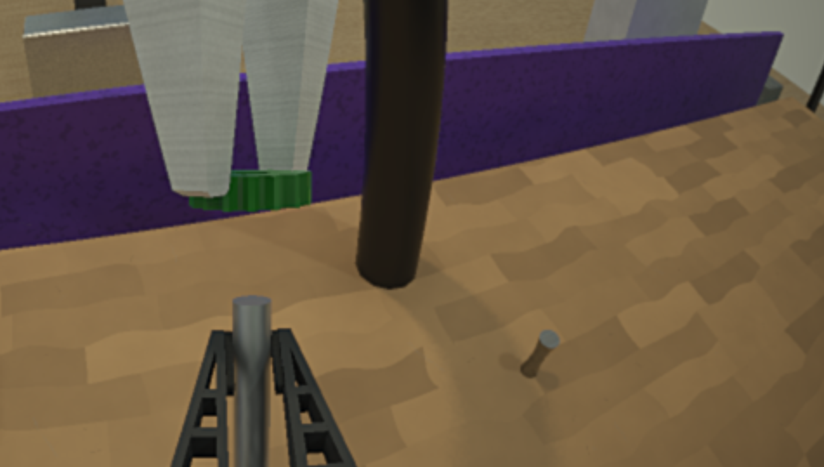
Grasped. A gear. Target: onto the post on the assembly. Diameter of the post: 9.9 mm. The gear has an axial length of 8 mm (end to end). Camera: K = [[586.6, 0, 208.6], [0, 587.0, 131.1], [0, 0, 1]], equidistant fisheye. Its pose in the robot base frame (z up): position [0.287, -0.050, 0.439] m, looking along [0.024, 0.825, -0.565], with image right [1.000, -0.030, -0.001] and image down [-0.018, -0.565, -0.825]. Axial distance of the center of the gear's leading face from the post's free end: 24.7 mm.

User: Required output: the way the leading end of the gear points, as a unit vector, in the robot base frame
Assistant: [0.00, -0.58, -0.82]

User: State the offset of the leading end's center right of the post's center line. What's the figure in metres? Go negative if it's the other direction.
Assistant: 0.0000

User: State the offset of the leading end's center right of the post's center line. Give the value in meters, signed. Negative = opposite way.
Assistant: 0.0000

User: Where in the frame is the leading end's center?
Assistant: x=250, y=204

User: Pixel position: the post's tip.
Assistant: x=251, y=300

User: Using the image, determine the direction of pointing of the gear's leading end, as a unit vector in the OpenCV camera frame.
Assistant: [0.02, 1.00, -0.02]

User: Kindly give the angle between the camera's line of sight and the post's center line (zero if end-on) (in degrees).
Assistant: 74°

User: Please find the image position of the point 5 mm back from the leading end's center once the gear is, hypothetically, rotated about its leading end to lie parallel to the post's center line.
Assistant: x=250, y=184

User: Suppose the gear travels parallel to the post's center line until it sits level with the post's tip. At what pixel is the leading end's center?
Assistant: x=251, y=300

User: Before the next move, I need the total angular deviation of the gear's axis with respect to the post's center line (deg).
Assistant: 0°

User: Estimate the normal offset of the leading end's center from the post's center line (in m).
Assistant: 0.0000 m
